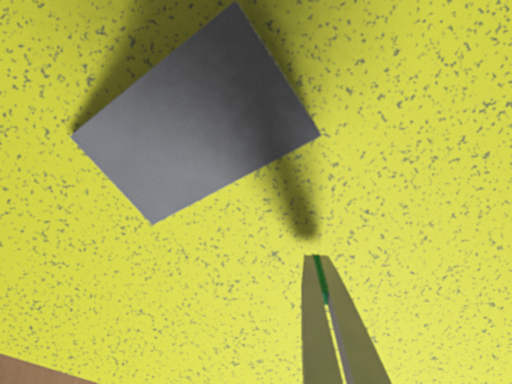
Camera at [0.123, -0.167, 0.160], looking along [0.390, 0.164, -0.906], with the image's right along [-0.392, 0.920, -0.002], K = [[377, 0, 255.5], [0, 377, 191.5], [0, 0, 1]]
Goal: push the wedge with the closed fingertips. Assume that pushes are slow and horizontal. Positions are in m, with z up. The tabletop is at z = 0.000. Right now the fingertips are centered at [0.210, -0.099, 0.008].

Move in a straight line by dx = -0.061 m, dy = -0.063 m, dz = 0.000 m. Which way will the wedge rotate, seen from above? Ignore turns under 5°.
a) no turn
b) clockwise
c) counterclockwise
c
